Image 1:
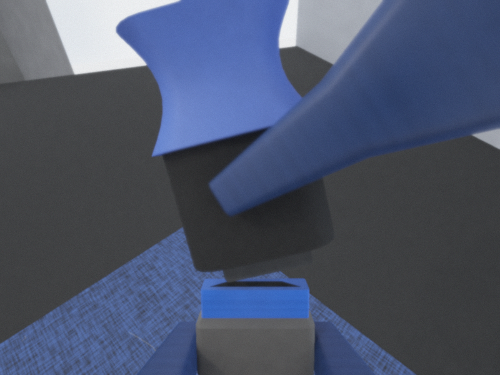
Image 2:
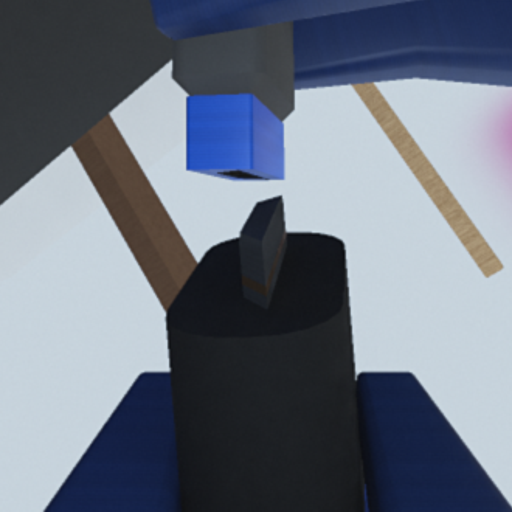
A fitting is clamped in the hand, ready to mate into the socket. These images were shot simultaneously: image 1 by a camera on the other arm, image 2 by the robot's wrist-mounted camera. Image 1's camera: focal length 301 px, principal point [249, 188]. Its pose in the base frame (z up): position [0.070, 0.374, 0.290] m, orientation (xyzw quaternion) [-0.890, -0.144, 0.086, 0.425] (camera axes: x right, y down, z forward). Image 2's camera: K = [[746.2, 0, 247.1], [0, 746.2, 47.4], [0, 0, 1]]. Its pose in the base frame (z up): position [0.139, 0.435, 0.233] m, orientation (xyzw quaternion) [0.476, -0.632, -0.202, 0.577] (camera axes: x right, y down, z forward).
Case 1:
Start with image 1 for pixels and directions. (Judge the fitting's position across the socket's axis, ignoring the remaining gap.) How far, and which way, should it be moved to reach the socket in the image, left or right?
3.7 mm left
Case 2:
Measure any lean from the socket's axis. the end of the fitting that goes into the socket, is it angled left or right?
right
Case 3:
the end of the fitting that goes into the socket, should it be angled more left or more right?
left
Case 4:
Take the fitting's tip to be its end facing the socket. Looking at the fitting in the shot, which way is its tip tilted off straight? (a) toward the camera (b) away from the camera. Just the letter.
b
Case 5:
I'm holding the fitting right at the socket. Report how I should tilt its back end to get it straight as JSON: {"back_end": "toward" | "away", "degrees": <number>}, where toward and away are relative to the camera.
{"back_end": "away", "degrees": 2.6}
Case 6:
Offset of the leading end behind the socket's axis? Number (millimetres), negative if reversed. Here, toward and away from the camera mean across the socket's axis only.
-2.6
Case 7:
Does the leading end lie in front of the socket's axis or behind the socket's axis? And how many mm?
in front, 2.6 mm
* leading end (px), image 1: [269, 271]
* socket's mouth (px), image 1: [254, 284]
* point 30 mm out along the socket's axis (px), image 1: [254, 167]
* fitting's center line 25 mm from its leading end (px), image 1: [245, 173]
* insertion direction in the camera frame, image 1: [0.01, 0.99, 0.11]
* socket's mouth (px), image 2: [242, 175]
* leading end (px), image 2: [260, 215]
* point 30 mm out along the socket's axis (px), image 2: [244, 460]
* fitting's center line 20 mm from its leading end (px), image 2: [276, 398]
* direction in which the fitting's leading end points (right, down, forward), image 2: [-0.08, -1.00, 0.00]
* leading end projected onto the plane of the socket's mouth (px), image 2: [260, 173]
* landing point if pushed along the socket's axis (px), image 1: [269, 288]
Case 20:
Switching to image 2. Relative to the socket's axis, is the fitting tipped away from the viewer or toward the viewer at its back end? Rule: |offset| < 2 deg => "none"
away
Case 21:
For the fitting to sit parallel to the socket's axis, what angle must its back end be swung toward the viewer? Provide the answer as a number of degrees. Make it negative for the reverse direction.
+12.7
